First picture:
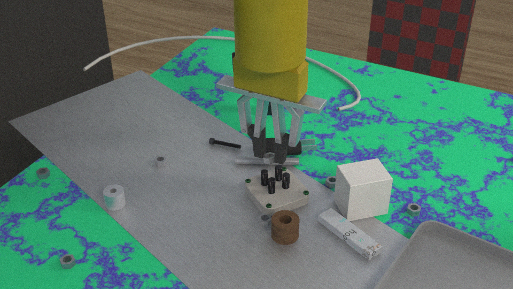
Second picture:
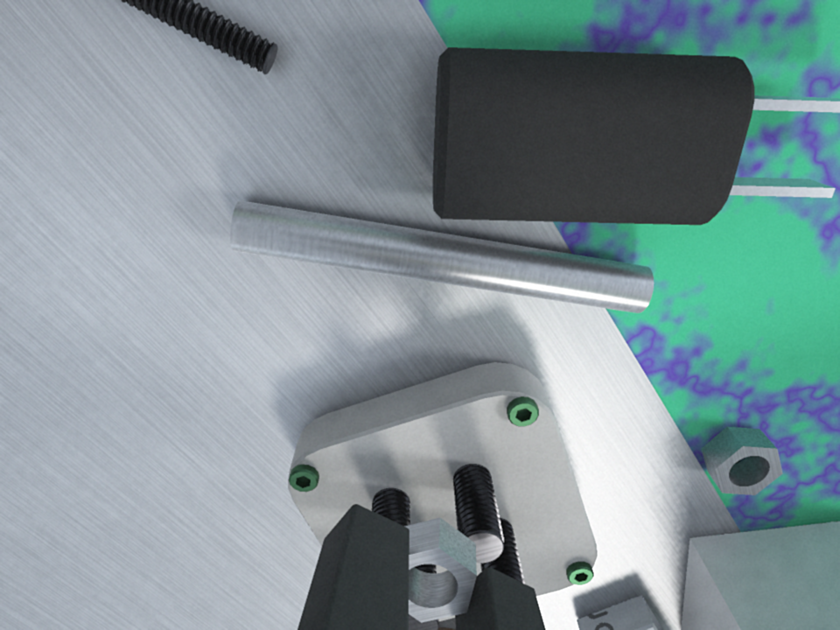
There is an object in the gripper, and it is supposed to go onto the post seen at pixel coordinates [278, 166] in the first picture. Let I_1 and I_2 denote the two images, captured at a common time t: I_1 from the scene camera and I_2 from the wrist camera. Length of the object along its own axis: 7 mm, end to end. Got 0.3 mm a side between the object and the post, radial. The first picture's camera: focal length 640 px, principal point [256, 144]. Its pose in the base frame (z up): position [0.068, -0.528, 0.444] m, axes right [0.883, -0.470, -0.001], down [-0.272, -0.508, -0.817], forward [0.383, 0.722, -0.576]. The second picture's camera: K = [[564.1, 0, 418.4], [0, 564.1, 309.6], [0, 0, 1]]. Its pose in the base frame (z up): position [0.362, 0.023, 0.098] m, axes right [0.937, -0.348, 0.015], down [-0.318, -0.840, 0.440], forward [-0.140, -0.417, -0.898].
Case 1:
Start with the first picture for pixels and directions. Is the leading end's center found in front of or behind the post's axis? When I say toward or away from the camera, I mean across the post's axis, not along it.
Behind

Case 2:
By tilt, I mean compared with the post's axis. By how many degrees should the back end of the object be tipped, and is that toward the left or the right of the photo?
5.9°, toward the right.

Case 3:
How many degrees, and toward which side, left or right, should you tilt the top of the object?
5.9 degrees, right

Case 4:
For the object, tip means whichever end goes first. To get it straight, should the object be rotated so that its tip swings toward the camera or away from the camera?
Away from the camera
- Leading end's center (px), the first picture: [270, 161]
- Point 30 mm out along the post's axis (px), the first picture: [279, 143]
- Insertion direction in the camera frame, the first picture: [0.00, 0.82, 0.58]
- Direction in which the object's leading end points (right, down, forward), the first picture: [0.10, 0.87, 0.49]
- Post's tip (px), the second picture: [481, 548]
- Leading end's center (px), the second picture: [431, 552]
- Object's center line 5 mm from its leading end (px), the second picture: [430, 576]
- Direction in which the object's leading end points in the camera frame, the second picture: [0.07, -0.33, 0.94]
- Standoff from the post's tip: 5 mm
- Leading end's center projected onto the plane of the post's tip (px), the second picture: [430, 528]
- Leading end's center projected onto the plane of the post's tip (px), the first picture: [270, 164]
